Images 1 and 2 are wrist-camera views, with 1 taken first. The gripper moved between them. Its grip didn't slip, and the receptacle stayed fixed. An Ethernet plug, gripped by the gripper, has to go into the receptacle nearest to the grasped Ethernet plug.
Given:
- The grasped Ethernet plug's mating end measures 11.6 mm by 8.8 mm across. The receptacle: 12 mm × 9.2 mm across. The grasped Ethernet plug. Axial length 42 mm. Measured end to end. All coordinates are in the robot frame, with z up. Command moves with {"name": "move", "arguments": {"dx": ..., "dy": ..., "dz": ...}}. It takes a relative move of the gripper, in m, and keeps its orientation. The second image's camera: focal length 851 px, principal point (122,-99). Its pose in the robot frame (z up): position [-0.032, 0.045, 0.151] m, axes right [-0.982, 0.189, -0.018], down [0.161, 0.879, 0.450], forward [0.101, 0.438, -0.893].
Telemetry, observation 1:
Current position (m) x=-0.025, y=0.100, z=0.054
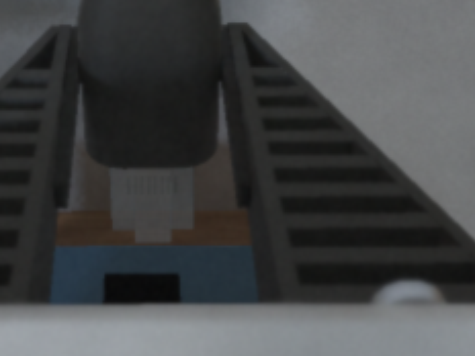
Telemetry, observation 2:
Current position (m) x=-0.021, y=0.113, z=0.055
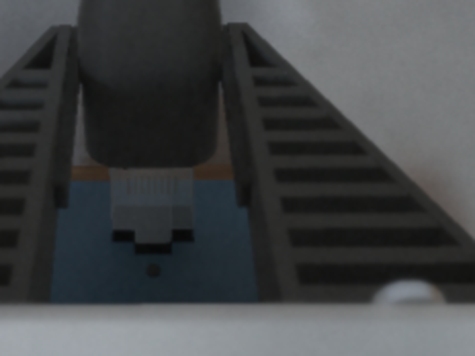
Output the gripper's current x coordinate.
-0.021

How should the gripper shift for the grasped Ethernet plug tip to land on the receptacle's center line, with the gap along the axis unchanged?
{"name": "move", "arguments": {"dx": 0.000, "dy": 0.000, "dz": 0.000}}
